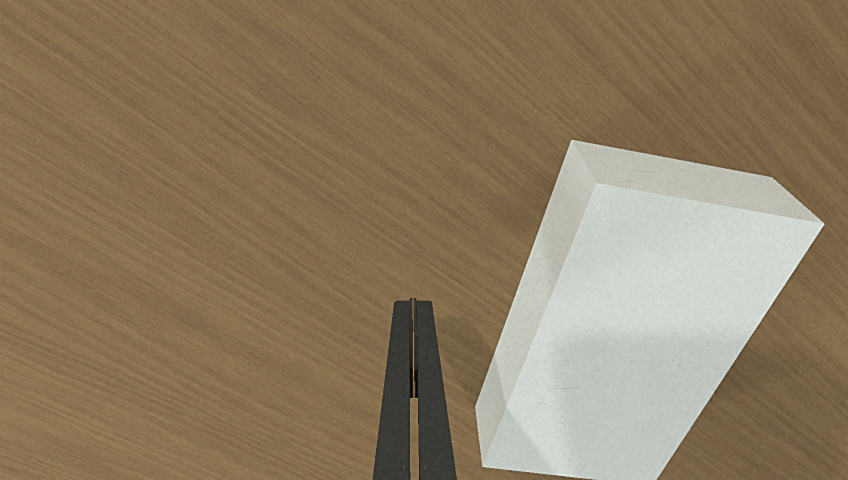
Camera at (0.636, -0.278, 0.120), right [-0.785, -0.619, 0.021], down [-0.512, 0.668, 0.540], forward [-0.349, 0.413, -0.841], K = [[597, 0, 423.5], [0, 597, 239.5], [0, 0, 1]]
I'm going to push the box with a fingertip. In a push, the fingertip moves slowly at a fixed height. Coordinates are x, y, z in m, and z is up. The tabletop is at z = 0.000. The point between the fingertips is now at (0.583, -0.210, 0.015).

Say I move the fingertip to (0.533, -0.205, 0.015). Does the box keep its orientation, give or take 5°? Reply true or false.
false
